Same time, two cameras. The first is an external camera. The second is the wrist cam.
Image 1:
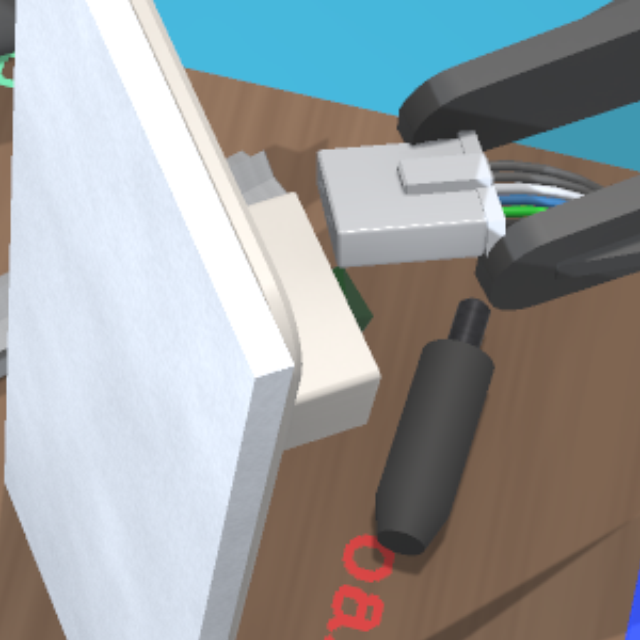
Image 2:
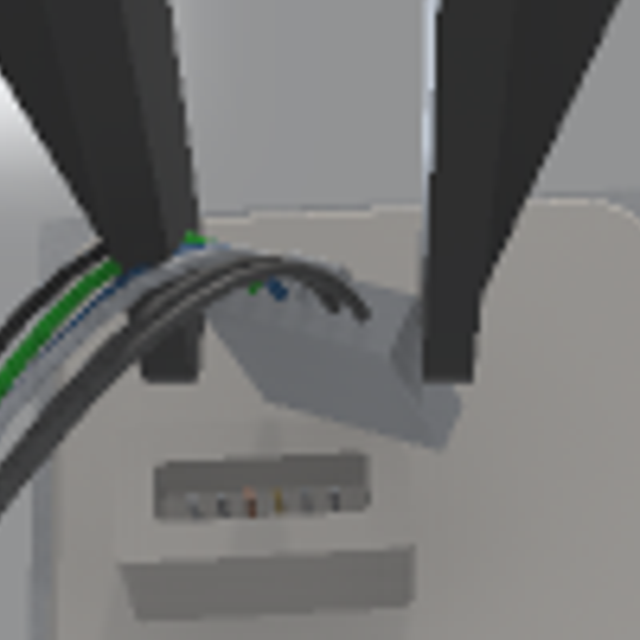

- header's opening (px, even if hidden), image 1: (329, 307)
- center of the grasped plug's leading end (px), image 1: (326, 208)
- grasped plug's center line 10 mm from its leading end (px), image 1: (413, 200)
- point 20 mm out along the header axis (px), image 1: (487, 257)
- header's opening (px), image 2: (262, 486)
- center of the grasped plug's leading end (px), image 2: (363, 402)
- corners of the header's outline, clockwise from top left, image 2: (154, 462), (367, 451), (370, 511), (154, 523)
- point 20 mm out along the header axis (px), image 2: (246, 387)
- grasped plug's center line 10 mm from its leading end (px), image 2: (328, 348)
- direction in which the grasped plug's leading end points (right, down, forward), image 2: [0.28, 0.48, 0.83]
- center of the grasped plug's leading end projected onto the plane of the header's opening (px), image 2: (363, 415)
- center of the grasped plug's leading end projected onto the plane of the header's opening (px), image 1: (305, 214)
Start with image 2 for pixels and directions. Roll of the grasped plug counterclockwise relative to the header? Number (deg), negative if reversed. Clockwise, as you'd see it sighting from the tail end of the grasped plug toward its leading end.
-27
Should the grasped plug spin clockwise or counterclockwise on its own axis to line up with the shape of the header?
counterclockwise
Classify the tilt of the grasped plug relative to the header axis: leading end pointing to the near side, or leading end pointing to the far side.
near side
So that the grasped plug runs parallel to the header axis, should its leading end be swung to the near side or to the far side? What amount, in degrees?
4° to the far side
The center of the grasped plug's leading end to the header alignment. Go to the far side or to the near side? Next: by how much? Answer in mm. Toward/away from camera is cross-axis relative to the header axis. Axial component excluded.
5.9 mm to the near side
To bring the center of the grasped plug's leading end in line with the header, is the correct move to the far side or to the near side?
near side
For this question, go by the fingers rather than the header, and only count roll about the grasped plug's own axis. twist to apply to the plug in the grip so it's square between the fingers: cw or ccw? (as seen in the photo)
ccw
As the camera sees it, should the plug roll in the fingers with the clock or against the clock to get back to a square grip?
against the clock
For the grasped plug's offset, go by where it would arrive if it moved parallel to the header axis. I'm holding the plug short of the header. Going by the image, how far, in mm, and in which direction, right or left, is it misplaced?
9.5 mm, right
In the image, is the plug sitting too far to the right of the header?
Yes
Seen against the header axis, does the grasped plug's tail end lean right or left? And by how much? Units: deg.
16° left
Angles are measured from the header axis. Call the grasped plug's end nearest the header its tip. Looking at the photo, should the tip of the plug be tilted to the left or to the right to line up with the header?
To the left.
